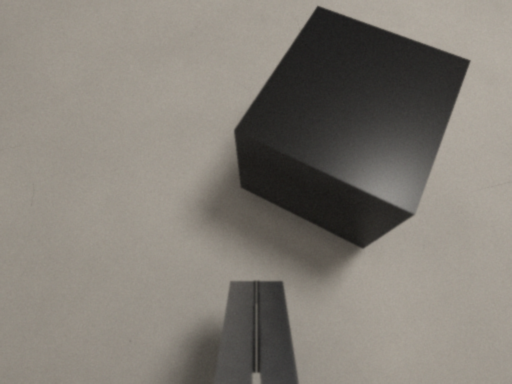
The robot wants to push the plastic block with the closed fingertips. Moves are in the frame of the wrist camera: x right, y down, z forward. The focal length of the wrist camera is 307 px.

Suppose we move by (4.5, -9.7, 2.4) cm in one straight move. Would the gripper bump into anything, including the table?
Yes.
